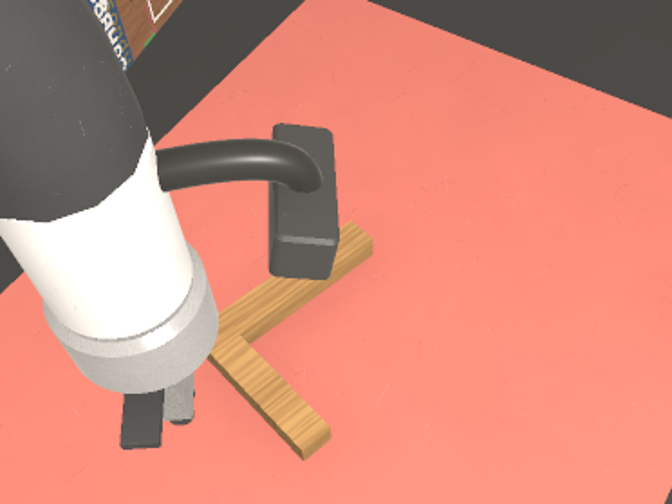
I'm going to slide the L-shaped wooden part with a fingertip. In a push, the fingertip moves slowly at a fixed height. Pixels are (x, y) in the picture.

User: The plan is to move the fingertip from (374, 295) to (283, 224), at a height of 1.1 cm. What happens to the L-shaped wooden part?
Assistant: It slides, and turns counterclockwise by about 35° (seen from above).

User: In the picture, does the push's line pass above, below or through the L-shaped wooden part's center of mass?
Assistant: Above it

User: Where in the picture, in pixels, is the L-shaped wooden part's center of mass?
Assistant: (280, 330)
